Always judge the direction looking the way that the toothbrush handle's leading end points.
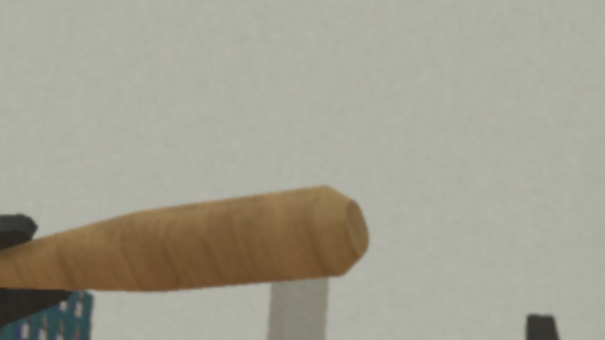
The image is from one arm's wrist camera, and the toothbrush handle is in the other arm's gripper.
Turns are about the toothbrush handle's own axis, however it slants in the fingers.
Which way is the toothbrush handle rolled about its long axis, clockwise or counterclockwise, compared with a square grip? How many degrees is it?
9 deg counterclockwise
